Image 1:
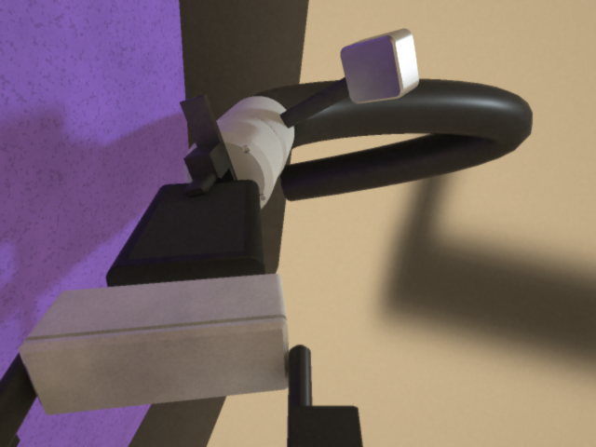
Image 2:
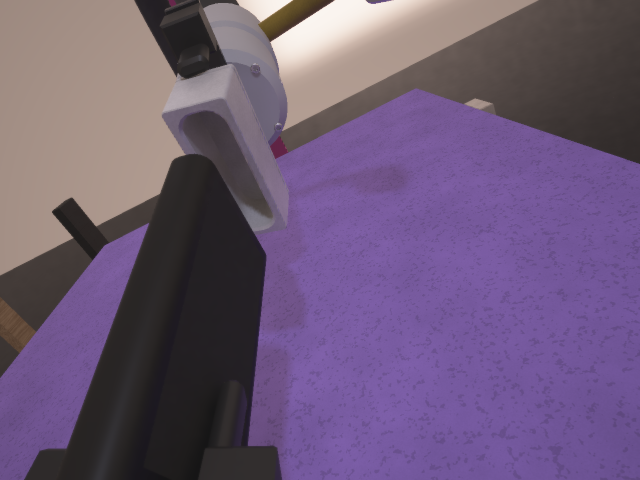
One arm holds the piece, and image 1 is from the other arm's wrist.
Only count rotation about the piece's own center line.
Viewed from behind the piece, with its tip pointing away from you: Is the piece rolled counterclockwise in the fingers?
yes

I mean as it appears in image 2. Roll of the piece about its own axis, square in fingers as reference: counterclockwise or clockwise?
counterclockwise

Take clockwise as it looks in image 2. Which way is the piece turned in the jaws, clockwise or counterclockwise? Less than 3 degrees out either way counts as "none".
counterclockwise
